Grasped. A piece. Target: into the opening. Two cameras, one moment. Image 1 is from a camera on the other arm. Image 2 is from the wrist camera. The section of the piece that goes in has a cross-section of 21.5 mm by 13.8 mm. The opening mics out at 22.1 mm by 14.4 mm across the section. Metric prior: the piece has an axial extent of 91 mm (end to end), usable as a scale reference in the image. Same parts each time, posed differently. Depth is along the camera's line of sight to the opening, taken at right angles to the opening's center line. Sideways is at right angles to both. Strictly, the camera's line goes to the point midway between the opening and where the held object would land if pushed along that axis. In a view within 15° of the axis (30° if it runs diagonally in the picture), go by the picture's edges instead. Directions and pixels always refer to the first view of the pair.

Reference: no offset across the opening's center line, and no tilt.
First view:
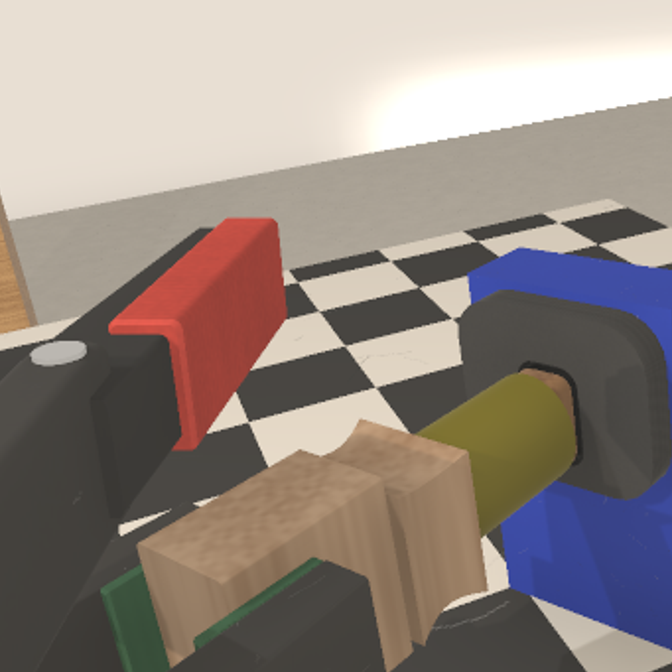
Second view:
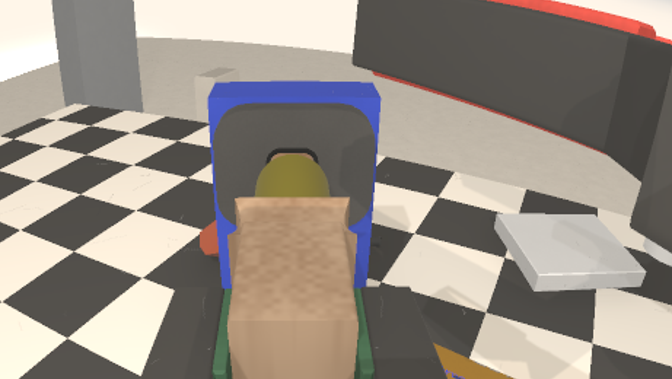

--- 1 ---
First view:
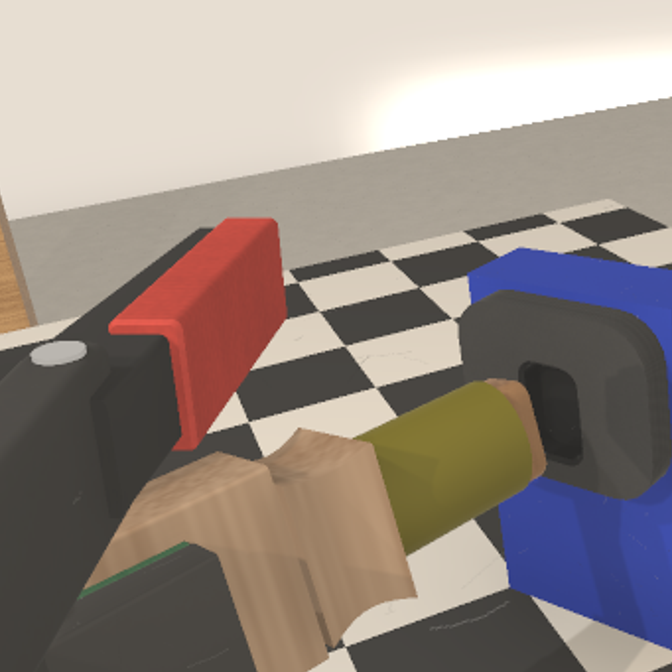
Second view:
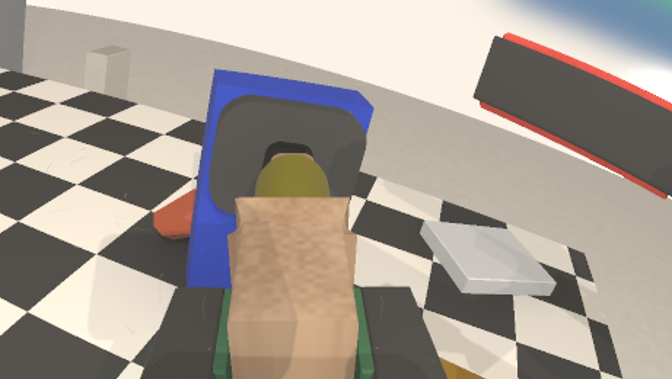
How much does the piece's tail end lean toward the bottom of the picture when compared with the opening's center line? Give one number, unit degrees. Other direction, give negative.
-6
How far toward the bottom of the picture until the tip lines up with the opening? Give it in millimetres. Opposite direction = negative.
2.0
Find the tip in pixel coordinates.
[518, 425]
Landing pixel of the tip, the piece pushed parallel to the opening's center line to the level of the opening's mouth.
[549, 403]

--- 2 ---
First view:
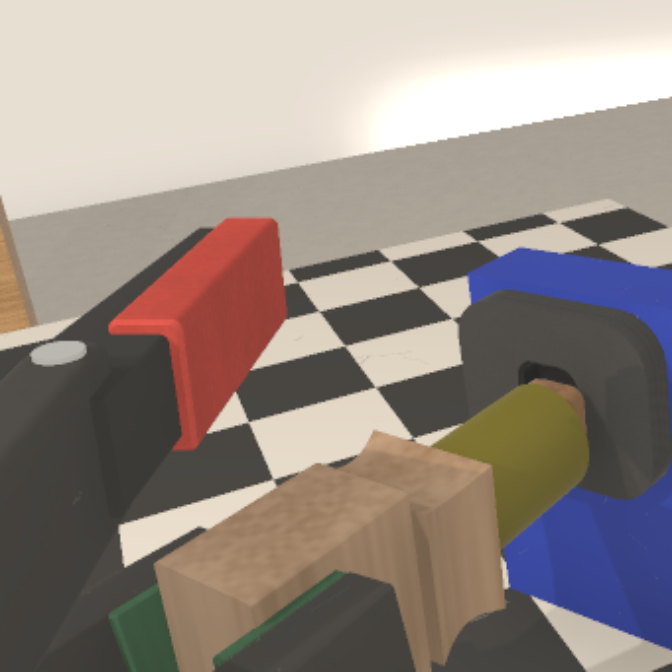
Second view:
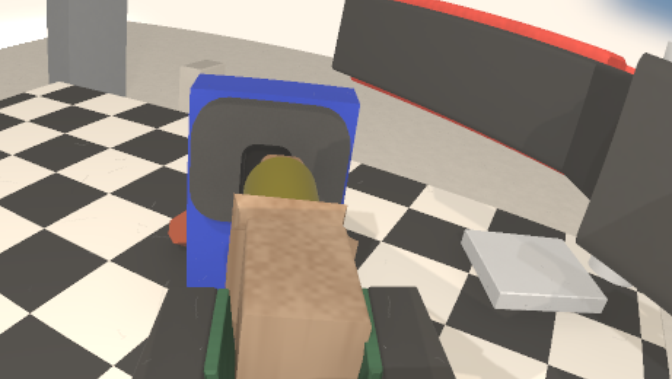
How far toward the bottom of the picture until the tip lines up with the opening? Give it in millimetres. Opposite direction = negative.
-3.2
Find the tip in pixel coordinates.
[560, 425]
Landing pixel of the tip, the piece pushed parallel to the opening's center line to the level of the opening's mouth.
[568, 419]

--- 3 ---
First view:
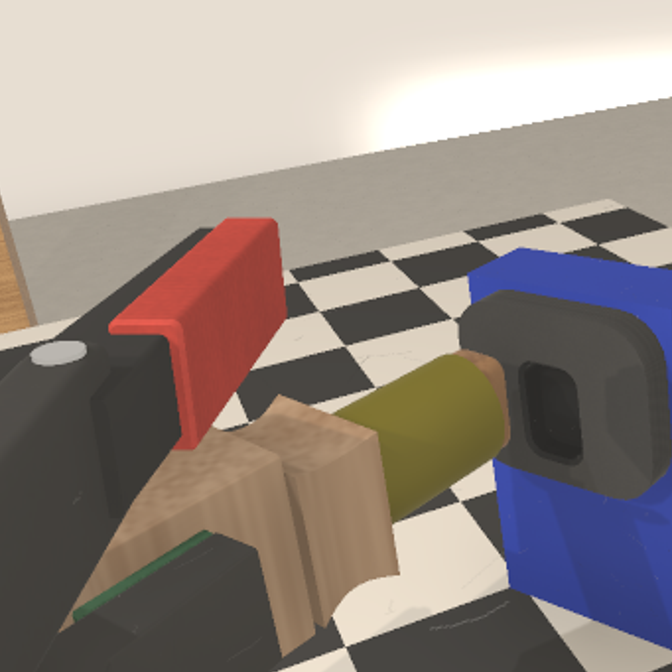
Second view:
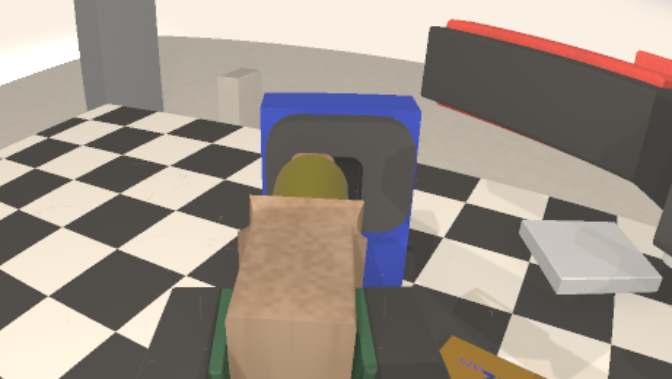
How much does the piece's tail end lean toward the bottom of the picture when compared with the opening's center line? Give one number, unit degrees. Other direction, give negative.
-2
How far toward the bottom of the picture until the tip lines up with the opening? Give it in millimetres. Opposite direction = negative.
11.1
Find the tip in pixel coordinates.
[484, 396]
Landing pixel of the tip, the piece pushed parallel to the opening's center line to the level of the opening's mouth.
[515, 376]
